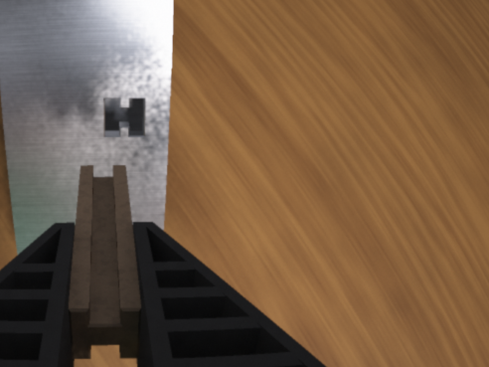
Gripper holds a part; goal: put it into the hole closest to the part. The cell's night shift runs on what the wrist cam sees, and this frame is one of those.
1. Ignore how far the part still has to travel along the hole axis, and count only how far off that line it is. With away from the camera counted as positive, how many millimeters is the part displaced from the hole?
5 mm

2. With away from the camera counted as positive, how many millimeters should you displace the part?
-5 mm

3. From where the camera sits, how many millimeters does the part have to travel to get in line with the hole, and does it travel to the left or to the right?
8 mm, to the right
